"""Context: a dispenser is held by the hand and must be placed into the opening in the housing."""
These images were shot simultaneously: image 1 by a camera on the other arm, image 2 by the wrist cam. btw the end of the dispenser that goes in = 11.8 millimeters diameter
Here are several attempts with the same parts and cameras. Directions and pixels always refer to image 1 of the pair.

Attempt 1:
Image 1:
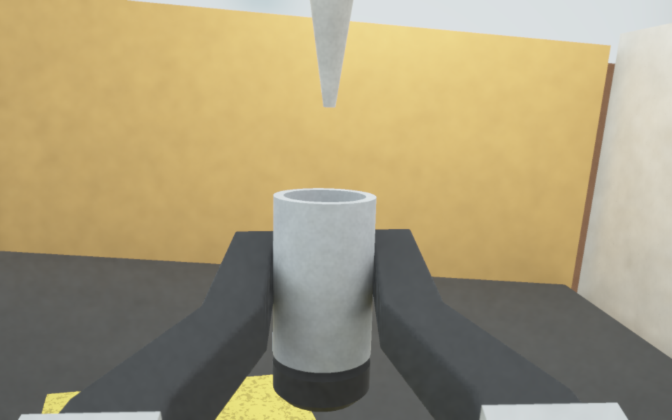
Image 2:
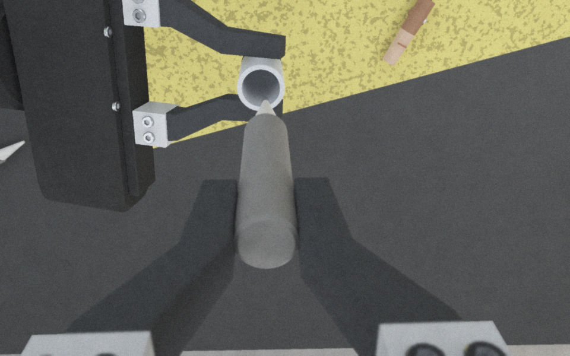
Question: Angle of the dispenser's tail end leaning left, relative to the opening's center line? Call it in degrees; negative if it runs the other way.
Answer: 0
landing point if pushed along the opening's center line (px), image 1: [327, 194]
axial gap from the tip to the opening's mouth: 17 mm

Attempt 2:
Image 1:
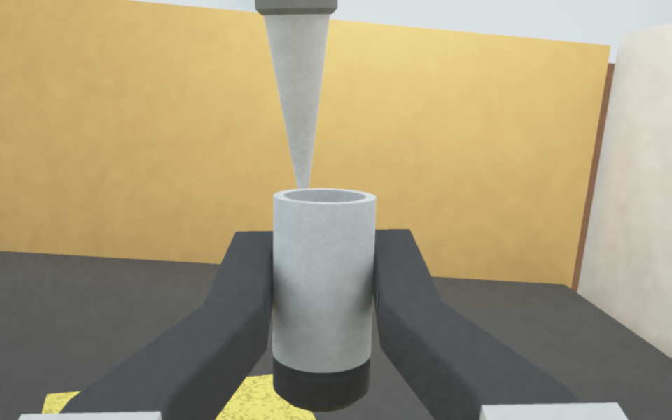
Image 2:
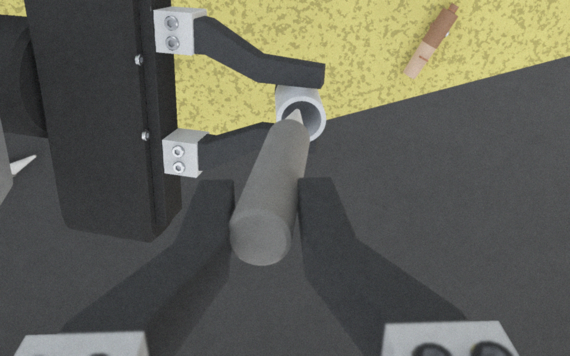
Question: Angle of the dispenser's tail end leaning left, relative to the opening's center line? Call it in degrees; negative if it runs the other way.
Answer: +3
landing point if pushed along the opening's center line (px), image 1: [302, 196]
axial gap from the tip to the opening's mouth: 2 mm
